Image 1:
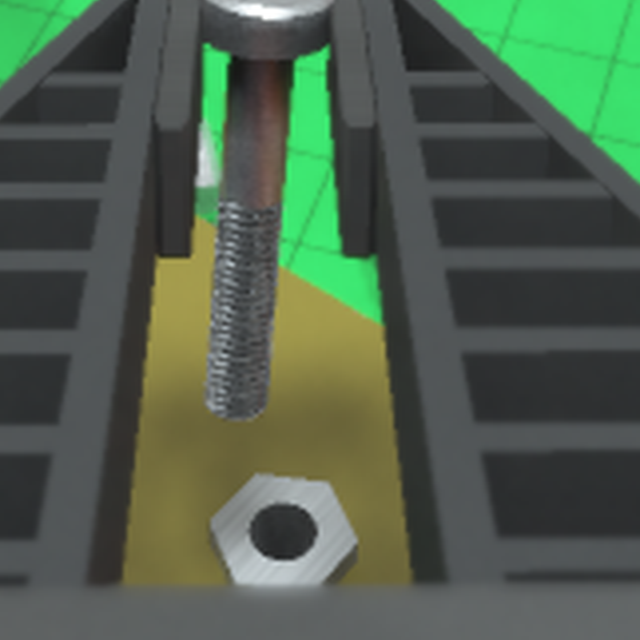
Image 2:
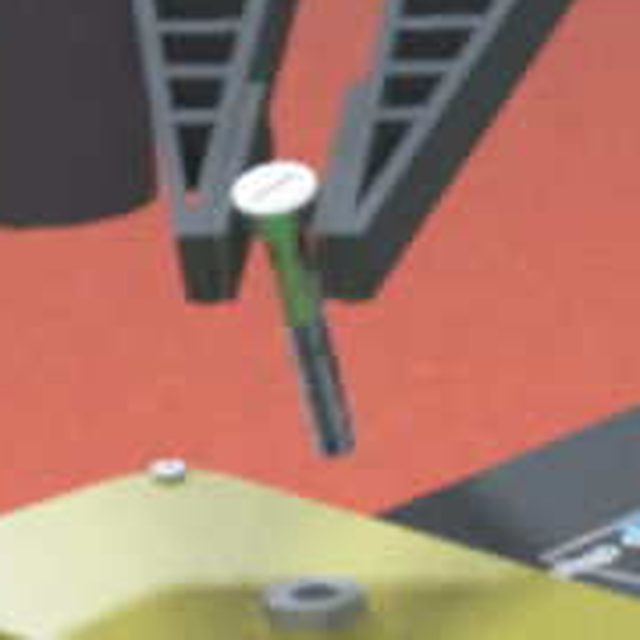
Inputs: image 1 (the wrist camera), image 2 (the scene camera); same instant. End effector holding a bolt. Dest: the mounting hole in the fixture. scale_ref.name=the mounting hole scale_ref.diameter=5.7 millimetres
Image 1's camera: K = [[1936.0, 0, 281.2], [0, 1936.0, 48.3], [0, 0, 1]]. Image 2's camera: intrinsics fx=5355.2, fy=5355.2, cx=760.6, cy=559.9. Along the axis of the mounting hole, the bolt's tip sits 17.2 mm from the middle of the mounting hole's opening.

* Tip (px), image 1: (235, 404)
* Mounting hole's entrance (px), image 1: (283, 531)
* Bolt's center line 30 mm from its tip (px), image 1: (262, 52)
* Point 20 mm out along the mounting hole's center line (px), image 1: (285, 380)
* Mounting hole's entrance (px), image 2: (314, 592)
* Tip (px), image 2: (336, 447)
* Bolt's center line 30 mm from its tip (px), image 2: (283, 227)
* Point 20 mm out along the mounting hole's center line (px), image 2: (301, 425)
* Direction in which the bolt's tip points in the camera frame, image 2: [0.15, 0.79, 0.60]
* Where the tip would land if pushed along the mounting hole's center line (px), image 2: (347, 591)
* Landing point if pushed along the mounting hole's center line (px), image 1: (237, 532)

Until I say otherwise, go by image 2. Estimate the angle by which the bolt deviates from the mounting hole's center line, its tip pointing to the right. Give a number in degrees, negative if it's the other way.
8

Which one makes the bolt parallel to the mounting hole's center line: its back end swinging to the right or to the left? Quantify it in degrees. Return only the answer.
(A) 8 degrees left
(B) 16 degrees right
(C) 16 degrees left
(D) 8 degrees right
D

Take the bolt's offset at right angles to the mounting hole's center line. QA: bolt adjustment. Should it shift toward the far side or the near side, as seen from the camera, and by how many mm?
Far side, 1 mm

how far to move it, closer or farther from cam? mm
farther, 1 mm

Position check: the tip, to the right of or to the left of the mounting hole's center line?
Right

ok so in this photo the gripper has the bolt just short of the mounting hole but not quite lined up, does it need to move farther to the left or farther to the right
farther to the left

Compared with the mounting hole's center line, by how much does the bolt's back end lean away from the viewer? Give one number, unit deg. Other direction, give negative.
-17
